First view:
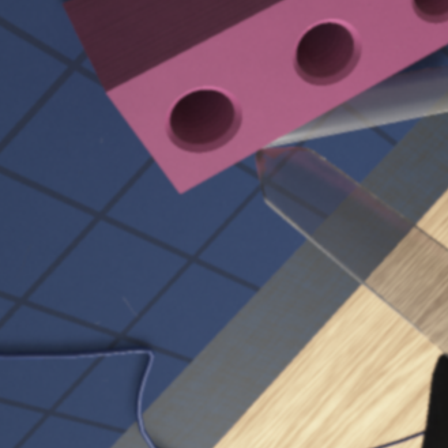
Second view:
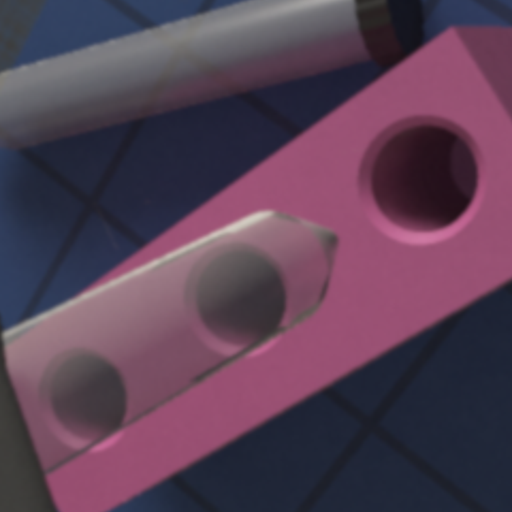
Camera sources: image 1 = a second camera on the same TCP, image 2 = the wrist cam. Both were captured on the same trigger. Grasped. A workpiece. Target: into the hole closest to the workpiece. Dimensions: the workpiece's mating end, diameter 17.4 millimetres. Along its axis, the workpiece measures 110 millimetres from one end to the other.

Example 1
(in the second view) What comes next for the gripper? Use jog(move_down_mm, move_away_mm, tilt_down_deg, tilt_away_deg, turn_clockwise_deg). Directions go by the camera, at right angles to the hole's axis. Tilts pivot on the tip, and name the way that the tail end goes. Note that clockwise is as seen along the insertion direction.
jog(-5.2, -6.6, -6, -10, 0)
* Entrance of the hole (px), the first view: (204, 120)
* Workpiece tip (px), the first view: (262, 155)
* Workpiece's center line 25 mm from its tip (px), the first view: (313, 195)
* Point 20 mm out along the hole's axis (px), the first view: (227, 157)
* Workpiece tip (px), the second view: (326, 242)
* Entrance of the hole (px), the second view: (420, 180)
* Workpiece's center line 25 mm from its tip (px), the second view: (241, 287)
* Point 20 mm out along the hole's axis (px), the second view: (380, 190)
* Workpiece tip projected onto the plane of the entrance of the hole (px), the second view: (390, 221)
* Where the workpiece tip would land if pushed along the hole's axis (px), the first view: (224, 98)
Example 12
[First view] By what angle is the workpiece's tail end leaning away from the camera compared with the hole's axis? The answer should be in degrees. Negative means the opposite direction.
-3
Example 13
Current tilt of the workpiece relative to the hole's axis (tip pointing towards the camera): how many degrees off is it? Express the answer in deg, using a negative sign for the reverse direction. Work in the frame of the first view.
-3
